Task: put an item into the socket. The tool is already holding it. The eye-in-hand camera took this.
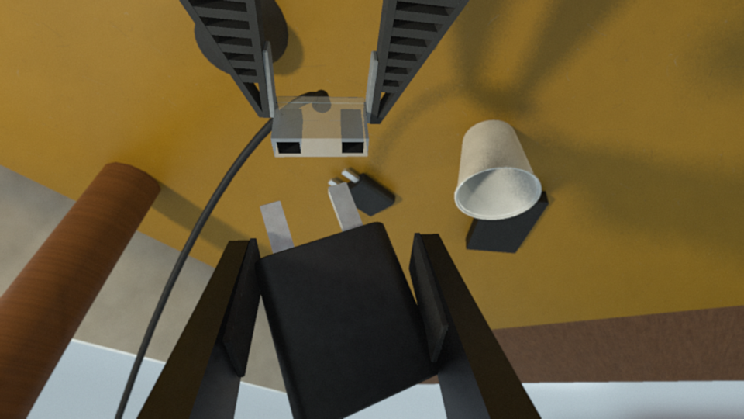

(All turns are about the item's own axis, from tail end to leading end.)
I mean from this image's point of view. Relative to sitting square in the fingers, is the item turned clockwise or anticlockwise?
Clockwise
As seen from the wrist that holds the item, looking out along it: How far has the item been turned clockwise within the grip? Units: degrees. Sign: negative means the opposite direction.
2
